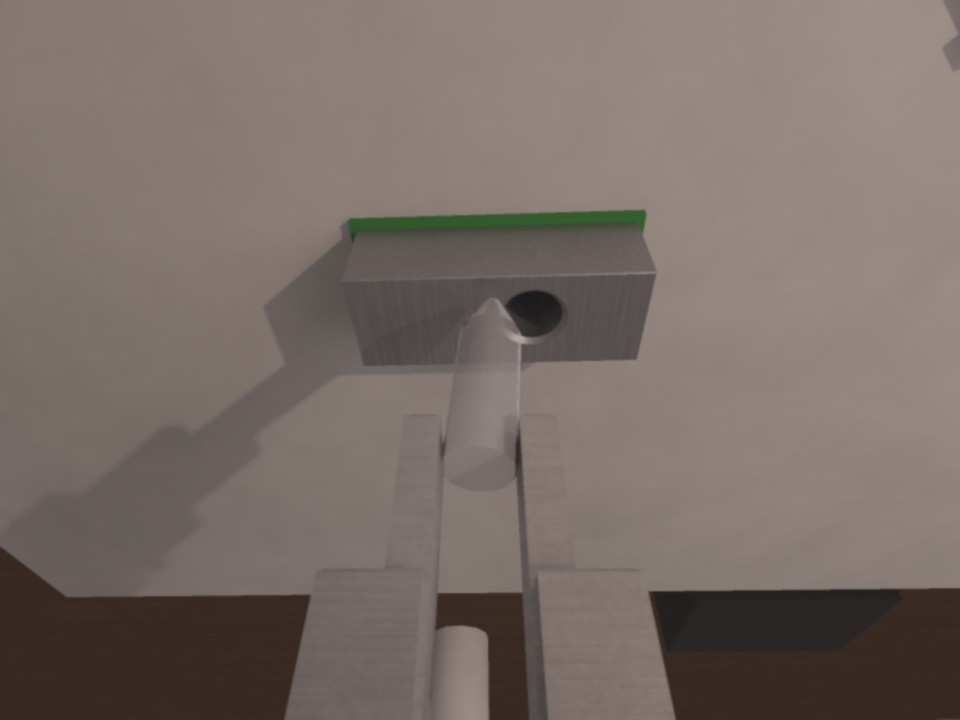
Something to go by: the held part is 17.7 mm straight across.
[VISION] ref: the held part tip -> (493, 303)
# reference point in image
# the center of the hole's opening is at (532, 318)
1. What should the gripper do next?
Swing the held part's rear end 4° right, pivoting on its leading end. Shift the held part 12 mm right and 14 mm away from the camera. Then guide it straight in.
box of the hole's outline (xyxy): [502, 294, 562, 340]
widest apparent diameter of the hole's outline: 61 px
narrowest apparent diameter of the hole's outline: 46 px
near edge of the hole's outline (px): (531, 294)
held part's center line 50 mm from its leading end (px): (482, 429)
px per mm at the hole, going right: 3.0
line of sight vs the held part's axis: 38°
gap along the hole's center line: 8 mm
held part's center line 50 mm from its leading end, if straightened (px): (496, 431)
